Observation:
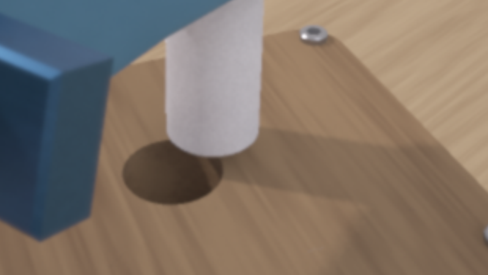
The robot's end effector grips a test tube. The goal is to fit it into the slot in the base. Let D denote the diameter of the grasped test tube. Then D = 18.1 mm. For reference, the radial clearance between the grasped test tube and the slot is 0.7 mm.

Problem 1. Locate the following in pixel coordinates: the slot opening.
(172, 170)

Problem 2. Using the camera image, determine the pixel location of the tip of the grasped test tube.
(212, 131)

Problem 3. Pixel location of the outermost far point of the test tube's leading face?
(211, 108)

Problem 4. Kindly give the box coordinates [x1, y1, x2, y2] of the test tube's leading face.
[171, 108, 253, 157]

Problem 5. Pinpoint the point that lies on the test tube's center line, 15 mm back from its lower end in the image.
(213, 67)

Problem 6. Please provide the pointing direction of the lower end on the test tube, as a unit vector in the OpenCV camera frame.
[-0.02, 0.89, 0.46]

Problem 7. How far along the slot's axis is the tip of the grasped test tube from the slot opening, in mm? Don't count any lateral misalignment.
3.7 mm

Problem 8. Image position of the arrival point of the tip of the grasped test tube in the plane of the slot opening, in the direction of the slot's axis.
(212, 146)

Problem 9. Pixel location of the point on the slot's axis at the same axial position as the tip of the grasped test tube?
(172, 155)

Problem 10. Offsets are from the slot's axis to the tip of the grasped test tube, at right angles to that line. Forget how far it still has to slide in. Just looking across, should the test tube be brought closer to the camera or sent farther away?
closer
